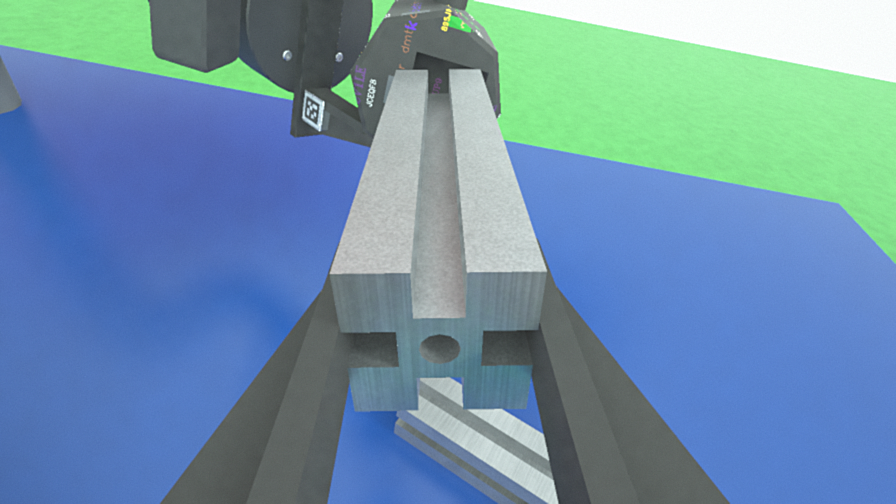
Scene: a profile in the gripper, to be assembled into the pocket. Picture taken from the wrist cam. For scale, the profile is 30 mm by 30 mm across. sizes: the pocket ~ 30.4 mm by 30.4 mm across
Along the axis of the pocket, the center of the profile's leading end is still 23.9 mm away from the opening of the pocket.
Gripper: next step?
Roll the profile 16 deg clockwise, as seen from its tail end. Shift the profile 2 mm right and 2 mm farther from the camera. Then guide it straight in.
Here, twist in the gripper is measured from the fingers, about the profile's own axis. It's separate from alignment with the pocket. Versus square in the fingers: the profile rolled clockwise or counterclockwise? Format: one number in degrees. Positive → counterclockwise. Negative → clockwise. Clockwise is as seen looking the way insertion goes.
0
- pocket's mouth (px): (443, 99)
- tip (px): (438, 111)
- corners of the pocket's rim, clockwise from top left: (416, 51), (488, 72), (466, 141), (400, 123)
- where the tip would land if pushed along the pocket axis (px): (438, 93)
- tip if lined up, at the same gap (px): (444, 117)
